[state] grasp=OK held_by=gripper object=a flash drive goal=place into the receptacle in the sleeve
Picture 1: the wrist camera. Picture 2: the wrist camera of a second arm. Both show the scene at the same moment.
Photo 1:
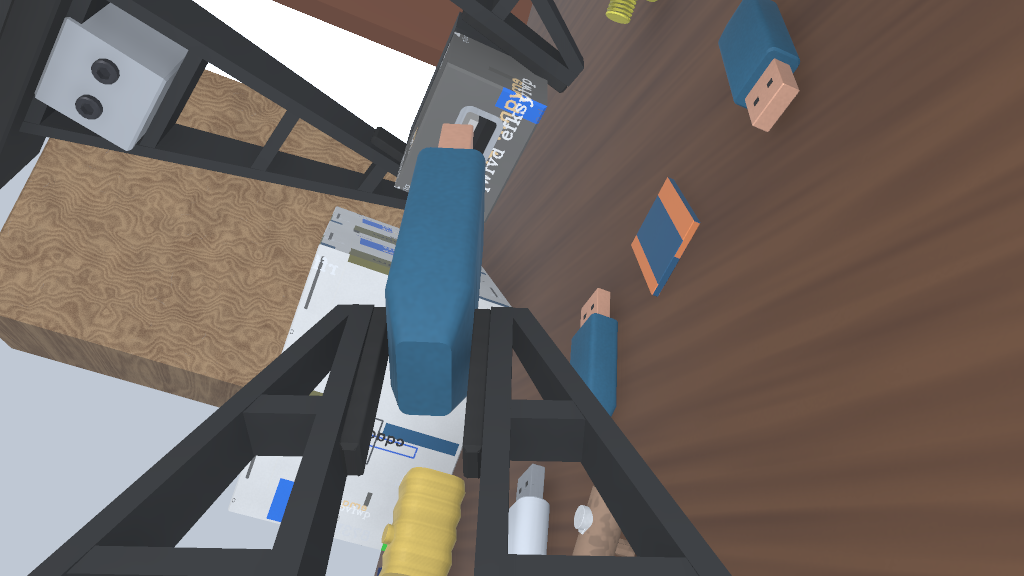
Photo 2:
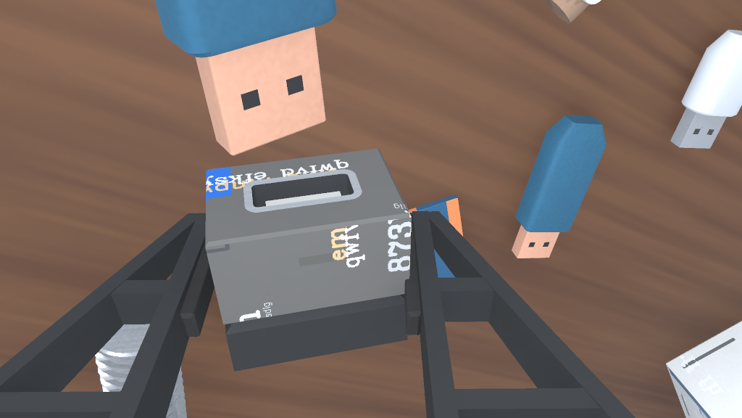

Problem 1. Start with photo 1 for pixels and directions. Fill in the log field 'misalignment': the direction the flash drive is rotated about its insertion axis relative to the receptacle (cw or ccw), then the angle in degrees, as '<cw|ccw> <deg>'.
ccw 22
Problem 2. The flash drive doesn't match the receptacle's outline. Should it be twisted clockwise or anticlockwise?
clockwise
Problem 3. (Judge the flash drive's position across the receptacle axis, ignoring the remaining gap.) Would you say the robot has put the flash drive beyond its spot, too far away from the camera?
No
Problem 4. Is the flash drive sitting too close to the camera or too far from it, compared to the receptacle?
Too close
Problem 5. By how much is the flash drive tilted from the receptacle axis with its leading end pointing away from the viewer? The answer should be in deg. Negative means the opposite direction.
+3
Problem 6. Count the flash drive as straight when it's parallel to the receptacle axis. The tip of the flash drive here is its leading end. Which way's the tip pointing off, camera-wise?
Away from the camera.
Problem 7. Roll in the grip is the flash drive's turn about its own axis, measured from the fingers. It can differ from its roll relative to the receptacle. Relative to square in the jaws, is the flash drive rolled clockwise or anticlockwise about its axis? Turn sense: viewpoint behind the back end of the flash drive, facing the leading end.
Clockwise
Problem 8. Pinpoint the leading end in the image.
(457, 160)
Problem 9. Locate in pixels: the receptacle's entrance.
(467, 149)
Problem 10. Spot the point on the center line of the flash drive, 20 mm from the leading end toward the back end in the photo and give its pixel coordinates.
(447, 231)
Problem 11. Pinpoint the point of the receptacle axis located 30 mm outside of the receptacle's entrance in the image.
(450, 259)
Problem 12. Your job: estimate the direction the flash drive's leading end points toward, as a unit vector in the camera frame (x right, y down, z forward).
[0.02, -0.59, 0.81]
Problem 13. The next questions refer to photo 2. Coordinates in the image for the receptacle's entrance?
(302, 189)
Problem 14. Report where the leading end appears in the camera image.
(272, 131)
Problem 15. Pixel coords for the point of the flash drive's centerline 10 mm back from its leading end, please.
(256, 47)
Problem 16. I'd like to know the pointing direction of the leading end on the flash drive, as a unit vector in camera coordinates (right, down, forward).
[0.06, 0.80, 0.59]
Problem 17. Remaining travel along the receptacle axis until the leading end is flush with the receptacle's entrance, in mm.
10 mm
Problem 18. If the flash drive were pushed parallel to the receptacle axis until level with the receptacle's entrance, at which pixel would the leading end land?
(281, 201)
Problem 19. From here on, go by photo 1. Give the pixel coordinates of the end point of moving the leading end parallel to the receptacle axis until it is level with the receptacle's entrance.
(463, 130)
